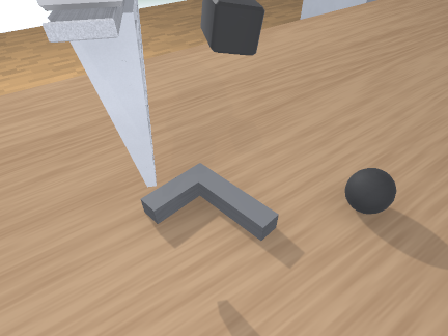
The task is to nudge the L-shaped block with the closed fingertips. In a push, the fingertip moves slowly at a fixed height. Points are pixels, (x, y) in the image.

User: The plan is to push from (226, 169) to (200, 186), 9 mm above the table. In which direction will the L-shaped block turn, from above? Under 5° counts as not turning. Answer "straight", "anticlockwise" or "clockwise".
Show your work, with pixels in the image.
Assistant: In the image, it goes mostly left.
The center of mass is at (208, 198).
The push's line passes above the center of mass.
Pushing left, above the center of mass, turns it counterclockwise.
Answer: anticlockwise
